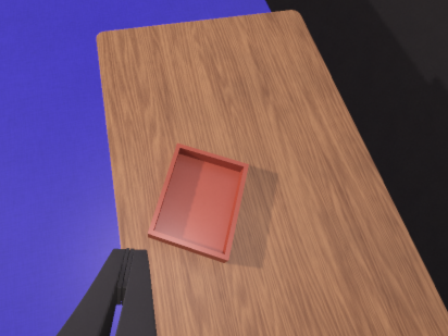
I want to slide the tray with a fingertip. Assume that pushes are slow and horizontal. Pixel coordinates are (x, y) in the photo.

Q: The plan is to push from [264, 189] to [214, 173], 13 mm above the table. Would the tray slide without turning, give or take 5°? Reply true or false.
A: false
